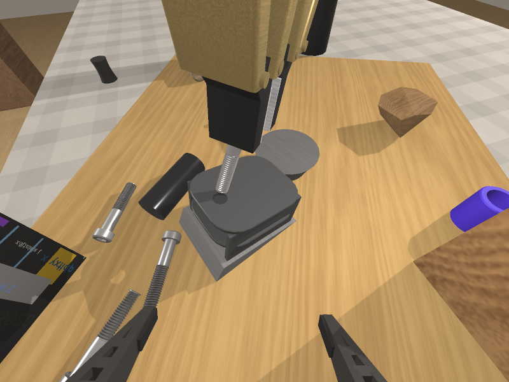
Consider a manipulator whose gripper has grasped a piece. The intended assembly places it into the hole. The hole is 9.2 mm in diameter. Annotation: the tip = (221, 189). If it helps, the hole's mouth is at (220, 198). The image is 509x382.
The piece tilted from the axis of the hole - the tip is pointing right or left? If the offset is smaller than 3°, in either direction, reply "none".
Left
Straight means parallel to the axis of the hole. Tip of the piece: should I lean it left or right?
Right.
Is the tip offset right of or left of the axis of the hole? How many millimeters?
Right, 0.6 mm
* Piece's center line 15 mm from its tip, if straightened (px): (222, 171)
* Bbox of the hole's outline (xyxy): [212, 192, 227, 204]
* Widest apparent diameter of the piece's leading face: 13 px
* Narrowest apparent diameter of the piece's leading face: 8 px
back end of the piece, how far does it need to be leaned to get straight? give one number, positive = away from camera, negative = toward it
-9°
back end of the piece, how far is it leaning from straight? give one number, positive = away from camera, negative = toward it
+9°
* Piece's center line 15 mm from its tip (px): (227, 169)
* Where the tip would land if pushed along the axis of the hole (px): (221, 193)
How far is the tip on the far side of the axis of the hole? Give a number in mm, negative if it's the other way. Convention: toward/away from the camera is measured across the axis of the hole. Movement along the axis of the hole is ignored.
4.2
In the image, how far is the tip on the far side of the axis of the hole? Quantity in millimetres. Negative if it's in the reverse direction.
4.2
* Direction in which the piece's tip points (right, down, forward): [-0.33, 0.76, 0.56]
